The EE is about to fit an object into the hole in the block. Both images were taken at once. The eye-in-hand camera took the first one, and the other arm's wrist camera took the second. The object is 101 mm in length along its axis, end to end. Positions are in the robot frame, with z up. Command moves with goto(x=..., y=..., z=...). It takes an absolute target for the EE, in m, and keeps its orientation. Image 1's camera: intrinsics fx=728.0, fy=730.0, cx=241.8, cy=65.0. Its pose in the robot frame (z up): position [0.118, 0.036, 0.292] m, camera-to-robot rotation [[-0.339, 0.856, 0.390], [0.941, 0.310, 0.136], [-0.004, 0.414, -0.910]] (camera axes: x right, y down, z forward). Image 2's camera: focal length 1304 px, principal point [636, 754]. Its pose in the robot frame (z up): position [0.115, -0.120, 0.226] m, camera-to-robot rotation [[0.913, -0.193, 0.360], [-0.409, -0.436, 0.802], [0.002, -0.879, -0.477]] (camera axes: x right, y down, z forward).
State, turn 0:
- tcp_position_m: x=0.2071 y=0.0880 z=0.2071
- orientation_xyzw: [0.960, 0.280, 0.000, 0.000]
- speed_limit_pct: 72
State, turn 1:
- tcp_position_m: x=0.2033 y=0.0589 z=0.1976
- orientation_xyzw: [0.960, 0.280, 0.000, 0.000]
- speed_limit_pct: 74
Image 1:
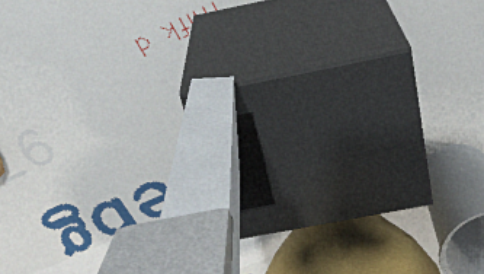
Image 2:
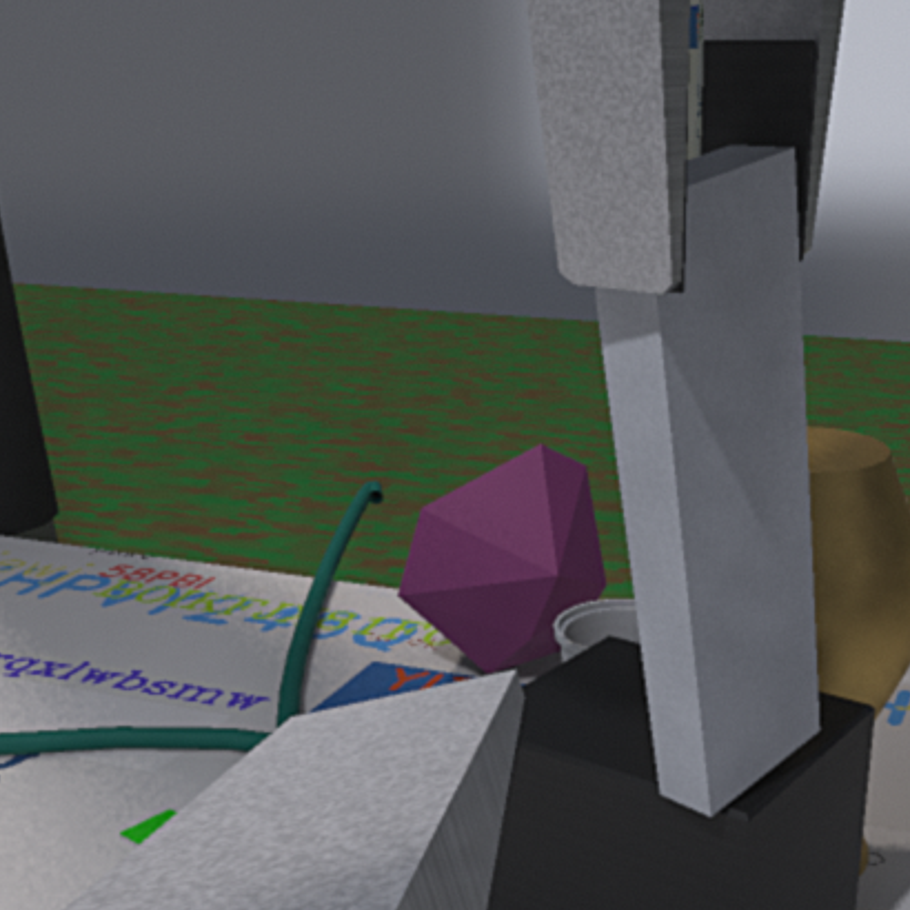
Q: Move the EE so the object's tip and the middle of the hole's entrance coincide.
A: goto(x=0.2129, y=0.0705, z=0.1945)

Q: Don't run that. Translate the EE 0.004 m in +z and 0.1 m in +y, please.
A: goto(x=0.2033, y=0.1589, z=0.2016)

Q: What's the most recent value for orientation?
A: [0.960, 0.280, 0.000, 0.000]
